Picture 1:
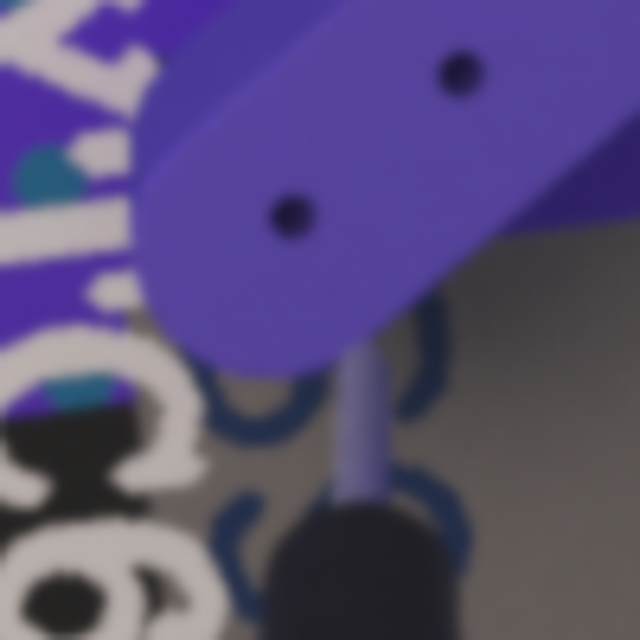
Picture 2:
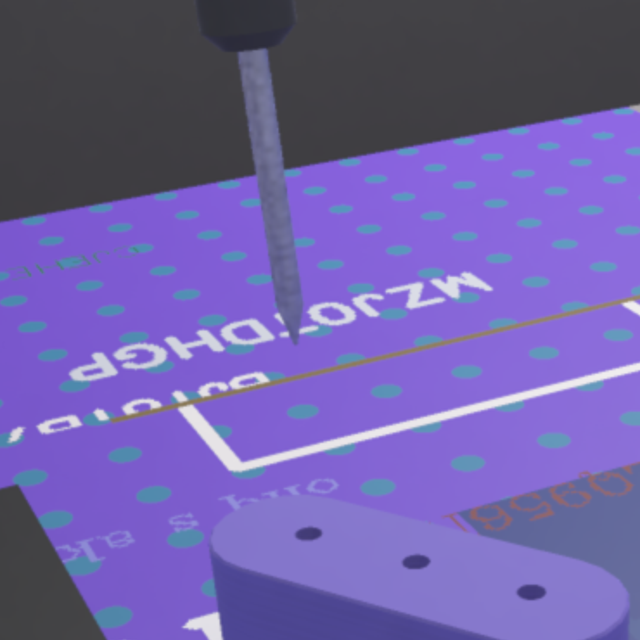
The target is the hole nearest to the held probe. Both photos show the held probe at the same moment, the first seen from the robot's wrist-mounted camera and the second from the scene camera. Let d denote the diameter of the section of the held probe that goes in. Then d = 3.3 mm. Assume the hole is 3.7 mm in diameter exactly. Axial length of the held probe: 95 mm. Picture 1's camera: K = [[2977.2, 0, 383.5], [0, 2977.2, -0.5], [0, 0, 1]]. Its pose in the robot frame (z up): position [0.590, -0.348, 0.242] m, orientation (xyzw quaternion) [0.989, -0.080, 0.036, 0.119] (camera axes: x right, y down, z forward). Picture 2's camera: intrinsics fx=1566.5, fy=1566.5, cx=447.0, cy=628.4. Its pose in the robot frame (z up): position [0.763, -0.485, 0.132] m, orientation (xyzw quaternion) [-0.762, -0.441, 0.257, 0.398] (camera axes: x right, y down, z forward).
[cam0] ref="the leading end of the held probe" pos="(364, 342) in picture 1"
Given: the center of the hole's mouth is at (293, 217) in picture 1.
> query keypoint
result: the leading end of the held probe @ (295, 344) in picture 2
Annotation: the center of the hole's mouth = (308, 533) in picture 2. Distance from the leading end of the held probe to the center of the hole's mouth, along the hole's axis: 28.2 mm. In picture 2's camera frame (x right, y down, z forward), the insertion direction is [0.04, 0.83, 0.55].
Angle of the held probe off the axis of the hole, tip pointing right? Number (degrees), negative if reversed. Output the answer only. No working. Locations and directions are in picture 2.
+3

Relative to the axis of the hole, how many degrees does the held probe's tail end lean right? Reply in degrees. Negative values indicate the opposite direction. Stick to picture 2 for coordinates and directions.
-3
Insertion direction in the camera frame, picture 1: [-0.09, -0.23, 0.97]
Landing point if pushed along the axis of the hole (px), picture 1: (333, 214)

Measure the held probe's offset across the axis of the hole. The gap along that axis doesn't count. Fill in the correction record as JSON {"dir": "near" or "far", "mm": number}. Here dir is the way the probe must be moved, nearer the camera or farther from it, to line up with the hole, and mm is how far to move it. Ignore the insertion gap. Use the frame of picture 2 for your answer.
{"dir": "far", "mm": 2.9}

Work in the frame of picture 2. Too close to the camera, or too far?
Too close.
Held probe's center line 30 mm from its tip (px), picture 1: (361, 537)
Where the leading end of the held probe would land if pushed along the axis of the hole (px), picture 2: (315, 544)
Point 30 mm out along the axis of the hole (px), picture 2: (287, 322)

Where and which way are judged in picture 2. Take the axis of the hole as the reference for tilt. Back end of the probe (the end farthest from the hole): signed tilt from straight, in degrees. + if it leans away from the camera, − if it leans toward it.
5°
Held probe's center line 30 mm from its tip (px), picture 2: (257, 90)
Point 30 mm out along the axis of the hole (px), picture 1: (321, 354)
